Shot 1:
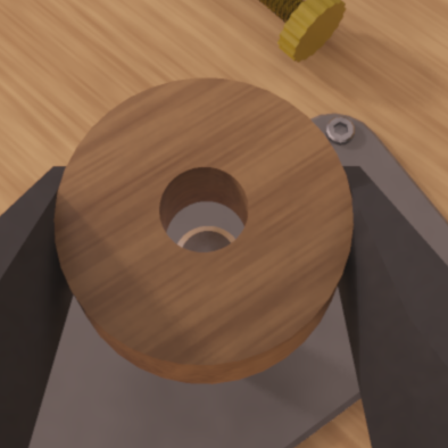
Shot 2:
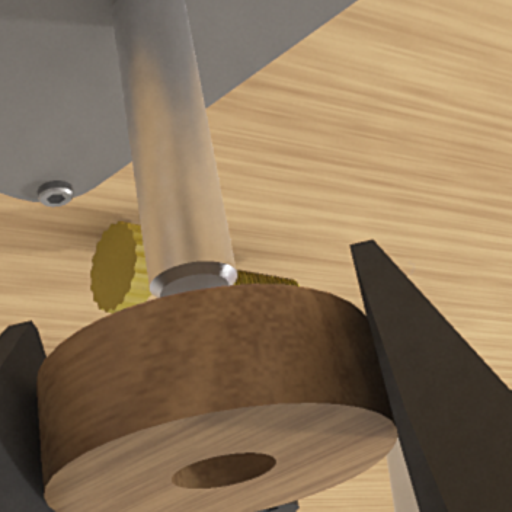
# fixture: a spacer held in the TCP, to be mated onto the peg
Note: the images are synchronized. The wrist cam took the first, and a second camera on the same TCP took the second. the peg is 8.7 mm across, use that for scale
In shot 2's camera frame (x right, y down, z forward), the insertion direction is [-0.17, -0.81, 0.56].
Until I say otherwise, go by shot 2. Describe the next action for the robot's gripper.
It's lined up and straight, so guide it straight on.

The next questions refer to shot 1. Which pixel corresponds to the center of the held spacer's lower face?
(206, 240)

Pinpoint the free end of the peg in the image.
(207, 257)

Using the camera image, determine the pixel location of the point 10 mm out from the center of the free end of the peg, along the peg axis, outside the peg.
(205, 230)

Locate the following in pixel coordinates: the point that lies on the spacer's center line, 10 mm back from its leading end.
(204, 210)

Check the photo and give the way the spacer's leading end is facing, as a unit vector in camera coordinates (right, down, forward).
[0.00, 0.52, 0.85]

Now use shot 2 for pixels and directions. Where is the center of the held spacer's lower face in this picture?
(206, 360)

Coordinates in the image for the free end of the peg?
(194, 290)

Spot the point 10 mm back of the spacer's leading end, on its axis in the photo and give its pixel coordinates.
(223, 466)

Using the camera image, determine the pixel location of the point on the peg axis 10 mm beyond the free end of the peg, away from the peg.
(210, 388)

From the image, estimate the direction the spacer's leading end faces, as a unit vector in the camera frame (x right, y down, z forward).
[-0.17, -0.81, 0.56]

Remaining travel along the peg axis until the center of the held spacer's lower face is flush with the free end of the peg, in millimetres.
7.3 mm

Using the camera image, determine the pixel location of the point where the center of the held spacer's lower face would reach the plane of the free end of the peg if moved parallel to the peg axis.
(194, 289)

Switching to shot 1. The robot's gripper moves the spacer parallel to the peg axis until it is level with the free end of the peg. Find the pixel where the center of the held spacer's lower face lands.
(207, 259)
